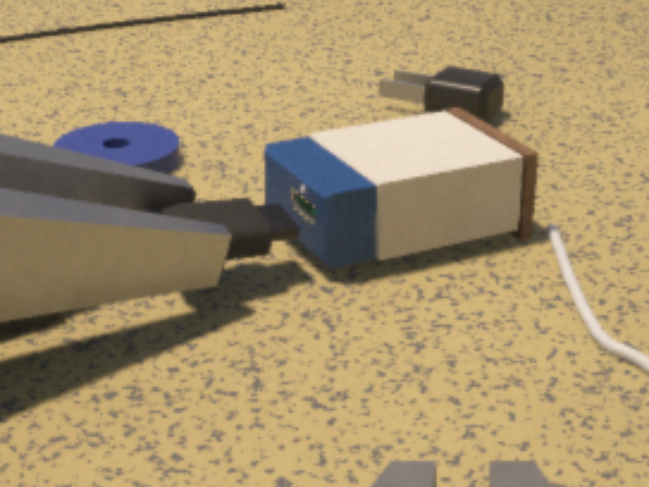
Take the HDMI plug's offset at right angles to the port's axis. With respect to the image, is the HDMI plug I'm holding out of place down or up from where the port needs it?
down
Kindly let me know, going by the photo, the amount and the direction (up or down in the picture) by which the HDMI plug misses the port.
Down, 3 mm
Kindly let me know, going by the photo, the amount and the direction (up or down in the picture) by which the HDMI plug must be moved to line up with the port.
Up, 3 mm
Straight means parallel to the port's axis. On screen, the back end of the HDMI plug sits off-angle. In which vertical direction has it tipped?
Up
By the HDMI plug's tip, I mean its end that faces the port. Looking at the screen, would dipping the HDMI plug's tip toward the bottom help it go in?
No
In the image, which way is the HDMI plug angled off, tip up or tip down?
Tip down
